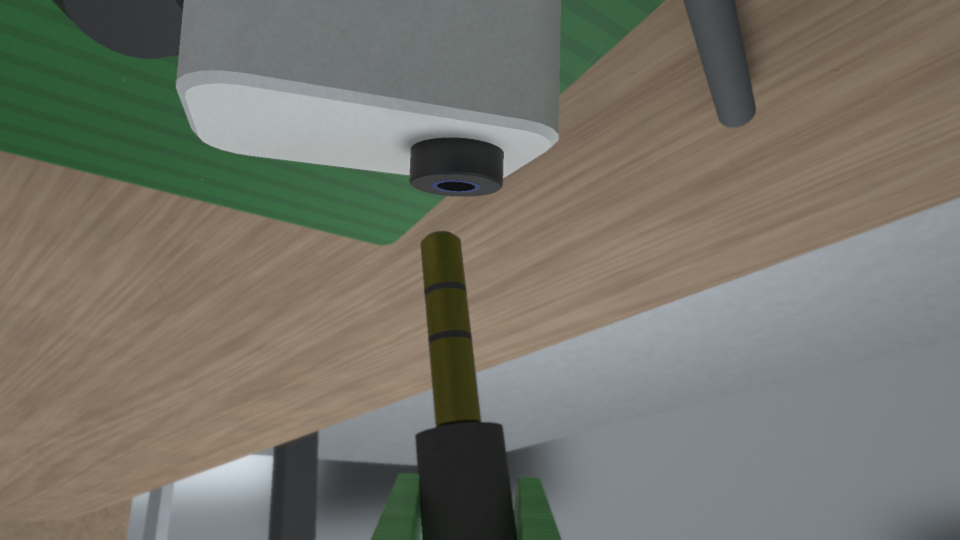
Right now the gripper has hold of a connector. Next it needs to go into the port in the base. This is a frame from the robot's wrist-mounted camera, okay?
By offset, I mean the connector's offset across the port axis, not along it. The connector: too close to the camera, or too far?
Too close
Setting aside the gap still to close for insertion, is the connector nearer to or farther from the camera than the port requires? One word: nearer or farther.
nearer
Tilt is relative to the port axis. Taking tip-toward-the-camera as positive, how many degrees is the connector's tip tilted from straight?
-18.8 degrees
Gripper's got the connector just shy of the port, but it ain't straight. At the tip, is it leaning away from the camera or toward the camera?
Away
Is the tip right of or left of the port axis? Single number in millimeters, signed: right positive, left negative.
-2
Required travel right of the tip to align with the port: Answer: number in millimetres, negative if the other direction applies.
2
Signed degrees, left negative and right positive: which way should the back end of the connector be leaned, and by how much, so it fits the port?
-7.3°
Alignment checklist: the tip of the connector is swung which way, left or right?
left
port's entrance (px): [456, 186]
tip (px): [440, 237]
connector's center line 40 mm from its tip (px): [466, 509]
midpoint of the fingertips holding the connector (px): [469, 492]
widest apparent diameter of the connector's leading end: 28 px
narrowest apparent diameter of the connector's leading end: 13 px
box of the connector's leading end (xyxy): [426, 230, 453, 244]
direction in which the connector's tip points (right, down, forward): [-0.11, -0.90, 0.41]
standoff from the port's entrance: 12 mm
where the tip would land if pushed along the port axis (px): [443, 166]
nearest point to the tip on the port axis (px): [453, 249]
